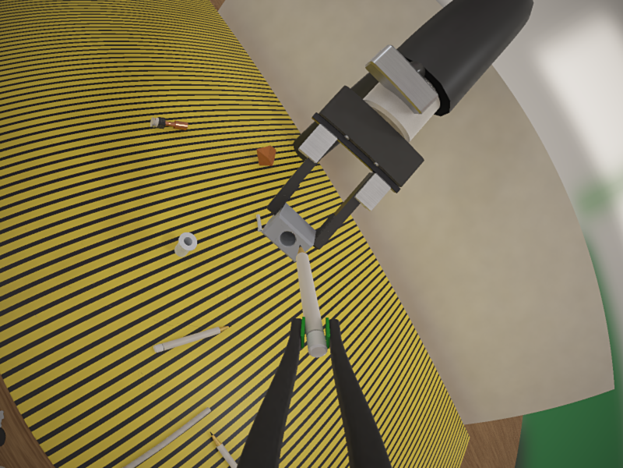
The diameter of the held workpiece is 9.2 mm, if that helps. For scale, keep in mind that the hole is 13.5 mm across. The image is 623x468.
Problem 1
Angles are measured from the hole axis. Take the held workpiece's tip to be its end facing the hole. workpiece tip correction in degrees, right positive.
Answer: 11
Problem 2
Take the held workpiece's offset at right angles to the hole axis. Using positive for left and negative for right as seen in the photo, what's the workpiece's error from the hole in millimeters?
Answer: -11.2 mm
